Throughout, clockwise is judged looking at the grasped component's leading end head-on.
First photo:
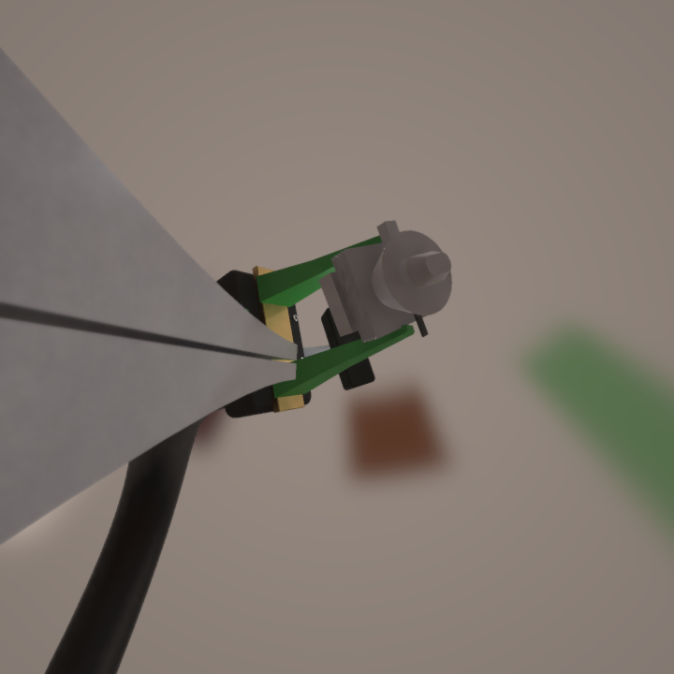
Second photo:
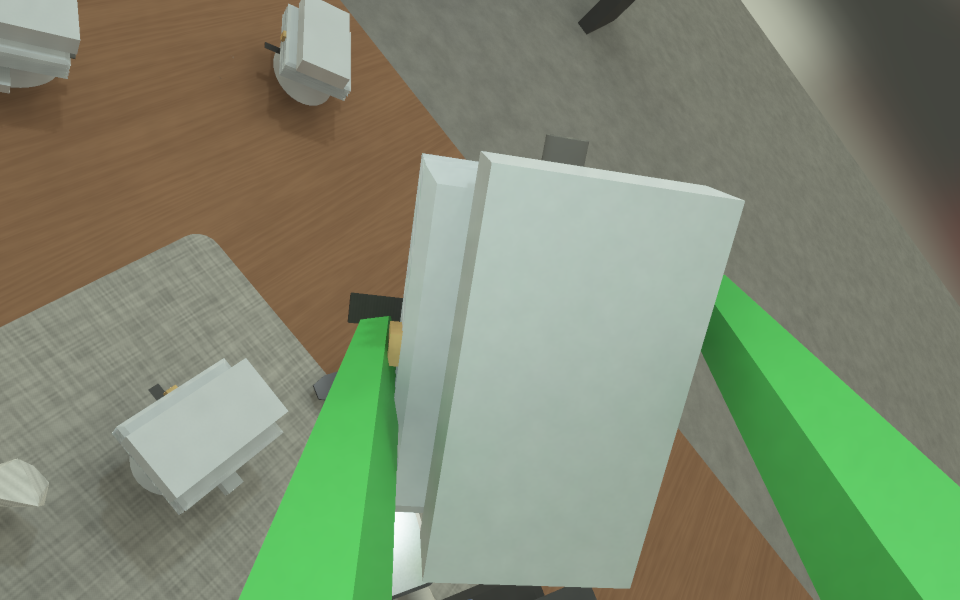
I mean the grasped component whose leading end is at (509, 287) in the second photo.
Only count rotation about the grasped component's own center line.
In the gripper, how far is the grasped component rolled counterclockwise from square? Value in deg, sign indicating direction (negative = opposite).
16.1
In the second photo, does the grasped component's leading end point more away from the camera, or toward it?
away
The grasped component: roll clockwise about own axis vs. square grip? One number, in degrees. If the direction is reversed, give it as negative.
-16.1
